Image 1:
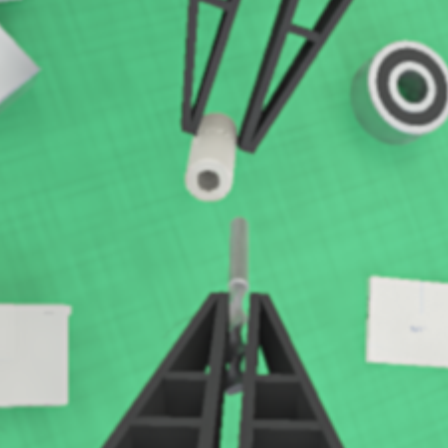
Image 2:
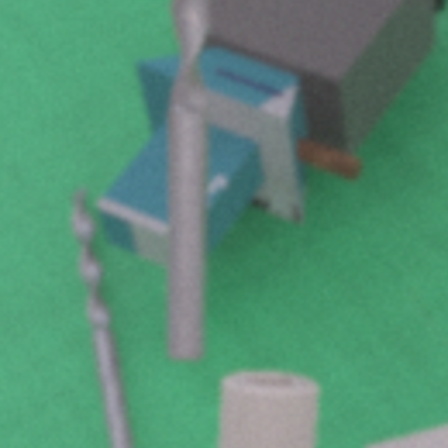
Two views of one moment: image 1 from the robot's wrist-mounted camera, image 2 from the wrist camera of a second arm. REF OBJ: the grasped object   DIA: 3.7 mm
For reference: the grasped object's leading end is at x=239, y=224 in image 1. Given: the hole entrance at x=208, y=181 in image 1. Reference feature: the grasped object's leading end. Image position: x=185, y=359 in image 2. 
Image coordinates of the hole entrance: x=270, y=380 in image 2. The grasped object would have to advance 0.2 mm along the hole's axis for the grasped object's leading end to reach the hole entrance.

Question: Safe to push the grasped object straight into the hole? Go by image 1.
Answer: No. Tilt the grasped object's rear end 2° left, pivoting on its leading end. Move the grasped object 7 mm left and 8 mm closer to the camera. Then push it straight in.
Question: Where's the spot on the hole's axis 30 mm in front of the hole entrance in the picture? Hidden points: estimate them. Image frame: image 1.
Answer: x=195, y=259
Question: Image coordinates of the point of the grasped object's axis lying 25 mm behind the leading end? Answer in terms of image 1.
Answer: x=238, y=291
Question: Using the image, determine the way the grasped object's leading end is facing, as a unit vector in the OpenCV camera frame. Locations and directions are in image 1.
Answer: [-0.04, -0.50, 0.87]
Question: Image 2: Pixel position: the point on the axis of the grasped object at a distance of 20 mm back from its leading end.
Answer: x=188, y=150
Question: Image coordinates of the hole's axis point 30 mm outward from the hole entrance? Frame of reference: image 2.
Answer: x=291, y=52
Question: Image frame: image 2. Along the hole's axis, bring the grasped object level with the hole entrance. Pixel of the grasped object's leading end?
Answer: x=185, y=361
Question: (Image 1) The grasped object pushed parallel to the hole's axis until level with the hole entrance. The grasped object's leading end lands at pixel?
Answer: x=239, y=224
